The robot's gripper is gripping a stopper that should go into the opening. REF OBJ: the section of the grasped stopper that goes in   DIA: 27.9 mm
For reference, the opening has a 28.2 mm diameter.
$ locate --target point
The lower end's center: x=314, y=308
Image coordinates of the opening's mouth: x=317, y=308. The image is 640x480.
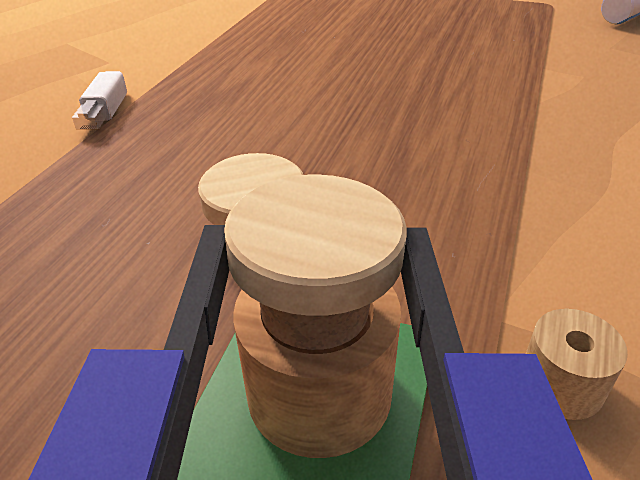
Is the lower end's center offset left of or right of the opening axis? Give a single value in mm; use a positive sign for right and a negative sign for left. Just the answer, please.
-0.6

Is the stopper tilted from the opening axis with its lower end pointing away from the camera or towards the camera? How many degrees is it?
Towards, 2°

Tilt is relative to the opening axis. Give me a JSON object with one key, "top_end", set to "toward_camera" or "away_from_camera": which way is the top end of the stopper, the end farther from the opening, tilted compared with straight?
{"top_end": "away_from_camera"}

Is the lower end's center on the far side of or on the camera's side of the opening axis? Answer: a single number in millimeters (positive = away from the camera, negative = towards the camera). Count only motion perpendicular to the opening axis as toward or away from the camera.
-2.0

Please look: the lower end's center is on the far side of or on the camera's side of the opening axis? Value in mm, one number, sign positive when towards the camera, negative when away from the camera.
2.0

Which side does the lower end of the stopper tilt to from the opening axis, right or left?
Left

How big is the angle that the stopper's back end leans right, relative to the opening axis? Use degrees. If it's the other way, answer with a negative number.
2
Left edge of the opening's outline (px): x=260, y=310
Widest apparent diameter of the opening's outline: 113 px
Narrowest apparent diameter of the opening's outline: 84 px
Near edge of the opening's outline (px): x=318, y=354
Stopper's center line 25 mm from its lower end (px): x=315, y=226
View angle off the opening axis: 42°
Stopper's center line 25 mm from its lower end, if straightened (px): x=312, y=229
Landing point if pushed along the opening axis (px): x=315, y=314
